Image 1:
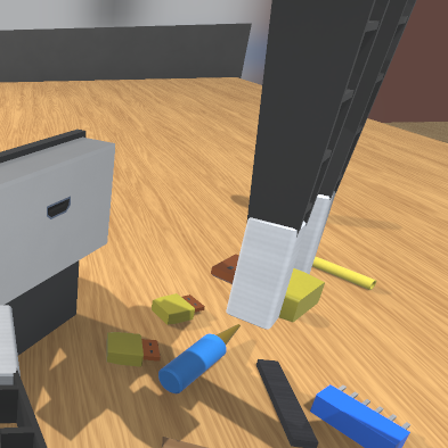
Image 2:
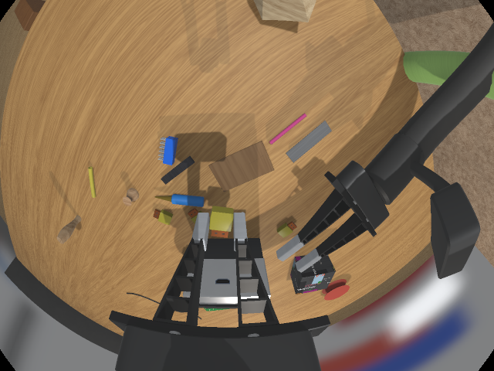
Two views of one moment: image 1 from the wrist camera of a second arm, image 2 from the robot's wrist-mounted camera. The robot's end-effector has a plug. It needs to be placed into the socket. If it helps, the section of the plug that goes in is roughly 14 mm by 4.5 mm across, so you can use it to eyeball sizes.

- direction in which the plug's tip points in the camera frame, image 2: [-0.18, 0.88, 0.45]
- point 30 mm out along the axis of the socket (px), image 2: (220, 265)
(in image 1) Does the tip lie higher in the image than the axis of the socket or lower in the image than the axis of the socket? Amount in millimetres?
lower, 0.9 mm
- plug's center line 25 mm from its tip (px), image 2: (222, 212)
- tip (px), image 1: (222, 265)
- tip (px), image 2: (219, 235)
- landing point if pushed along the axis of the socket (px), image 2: (223, 281)
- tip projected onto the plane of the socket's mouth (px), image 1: (56, 209)
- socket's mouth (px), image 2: (222, 281)
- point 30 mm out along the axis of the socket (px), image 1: (116, 227)
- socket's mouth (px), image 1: (58, 208)
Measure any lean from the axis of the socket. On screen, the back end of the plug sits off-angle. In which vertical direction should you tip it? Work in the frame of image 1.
Up
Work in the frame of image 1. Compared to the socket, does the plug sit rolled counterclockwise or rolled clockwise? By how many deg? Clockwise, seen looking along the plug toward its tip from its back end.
0°
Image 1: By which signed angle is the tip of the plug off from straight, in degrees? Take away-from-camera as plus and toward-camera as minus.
+8°
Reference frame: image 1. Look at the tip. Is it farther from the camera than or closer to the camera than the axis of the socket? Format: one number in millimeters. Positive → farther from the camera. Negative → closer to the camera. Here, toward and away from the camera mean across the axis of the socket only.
-1.1
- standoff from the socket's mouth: 72.6 mm
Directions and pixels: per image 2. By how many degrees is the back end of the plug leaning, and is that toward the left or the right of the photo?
9°, toward the right.
